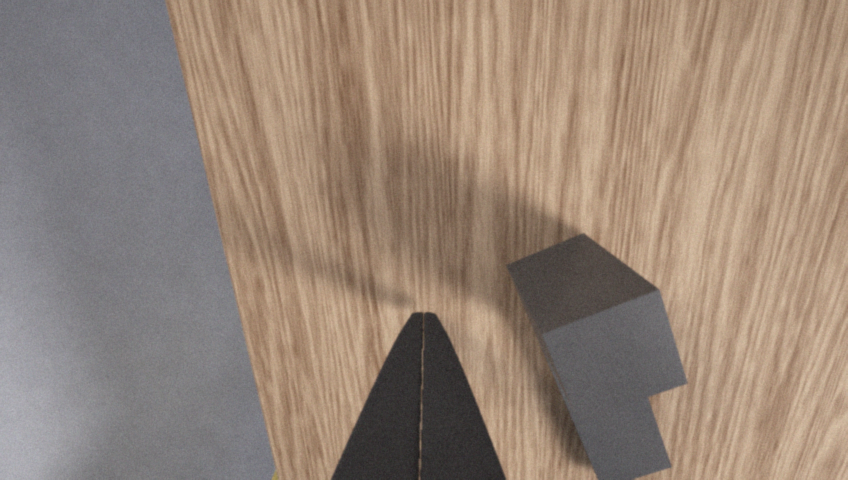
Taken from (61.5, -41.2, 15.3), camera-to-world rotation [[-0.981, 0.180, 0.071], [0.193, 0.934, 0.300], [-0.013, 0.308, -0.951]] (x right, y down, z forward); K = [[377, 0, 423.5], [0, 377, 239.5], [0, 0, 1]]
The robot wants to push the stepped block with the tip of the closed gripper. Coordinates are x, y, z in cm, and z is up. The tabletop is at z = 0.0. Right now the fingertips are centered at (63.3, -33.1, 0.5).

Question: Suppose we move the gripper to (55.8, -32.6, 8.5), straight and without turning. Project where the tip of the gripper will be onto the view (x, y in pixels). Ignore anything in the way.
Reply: (745, 455)

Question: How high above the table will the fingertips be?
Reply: 8.5 cm

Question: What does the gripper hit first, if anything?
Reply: The stepped block
